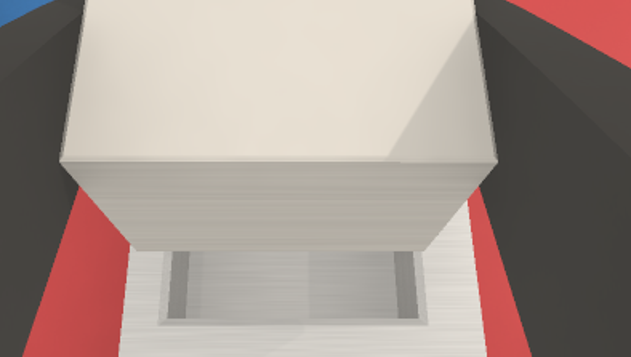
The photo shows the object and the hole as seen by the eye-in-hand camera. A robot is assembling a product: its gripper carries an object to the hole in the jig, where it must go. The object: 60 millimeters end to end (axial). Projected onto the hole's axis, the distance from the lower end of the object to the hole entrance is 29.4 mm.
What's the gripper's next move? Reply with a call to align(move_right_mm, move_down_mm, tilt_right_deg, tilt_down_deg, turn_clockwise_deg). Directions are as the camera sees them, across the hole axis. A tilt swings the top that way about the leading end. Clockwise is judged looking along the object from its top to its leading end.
align(2.8, 8.4, 0, 0, 0)
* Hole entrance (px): (292, 224)
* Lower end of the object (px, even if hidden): (280, 152)
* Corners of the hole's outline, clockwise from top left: (179, 142), (404, 142), (420, 317), (166, 317)
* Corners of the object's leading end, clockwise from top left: (158, 68), (404, 69), (420, 248), (140, 248)
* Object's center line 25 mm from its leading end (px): (280, 110)
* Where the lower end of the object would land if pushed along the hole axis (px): (281, 190)
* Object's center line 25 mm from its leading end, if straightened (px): (280, 110)
